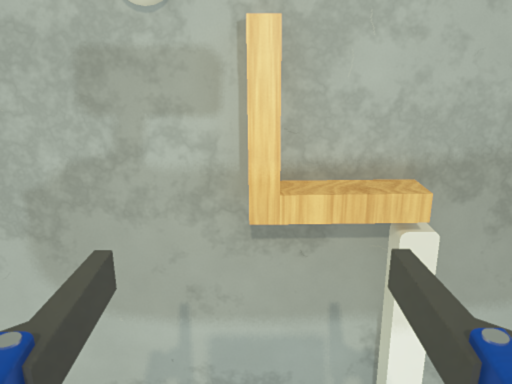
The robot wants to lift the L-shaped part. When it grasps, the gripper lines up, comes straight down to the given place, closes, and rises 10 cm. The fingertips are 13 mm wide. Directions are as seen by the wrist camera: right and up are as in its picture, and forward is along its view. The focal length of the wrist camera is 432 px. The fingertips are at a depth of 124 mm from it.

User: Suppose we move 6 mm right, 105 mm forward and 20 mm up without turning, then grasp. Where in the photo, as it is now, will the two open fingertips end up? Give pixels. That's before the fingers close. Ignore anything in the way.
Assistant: (191, 195) and (340, 195)

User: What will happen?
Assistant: A finger hits the L-shaped part on the way in.

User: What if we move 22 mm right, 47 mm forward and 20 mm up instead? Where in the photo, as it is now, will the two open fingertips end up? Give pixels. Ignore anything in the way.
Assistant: (210, 199) and (409, 198)

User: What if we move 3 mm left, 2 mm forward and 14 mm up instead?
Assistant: (105, 222) and (375, 220)

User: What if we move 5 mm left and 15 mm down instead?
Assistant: (96, 321) and (371, 319)
